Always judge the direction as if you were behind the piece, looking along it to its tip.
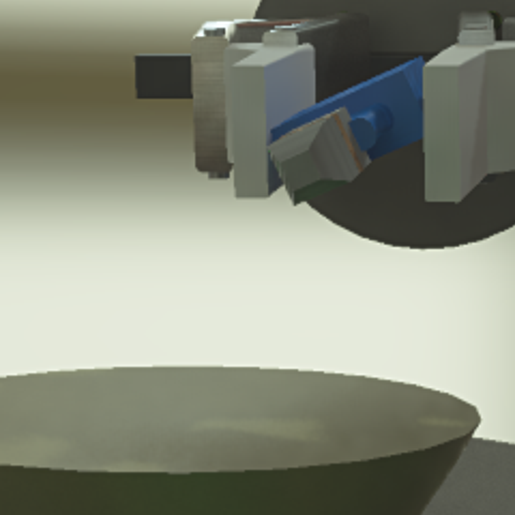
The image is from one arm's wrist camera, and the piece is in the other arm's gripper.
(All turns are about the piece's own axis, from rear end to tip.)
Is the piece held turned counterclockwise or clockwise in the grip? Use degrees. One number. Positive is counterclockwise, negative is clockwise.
-24
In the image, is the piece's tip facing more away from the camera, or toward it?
toward
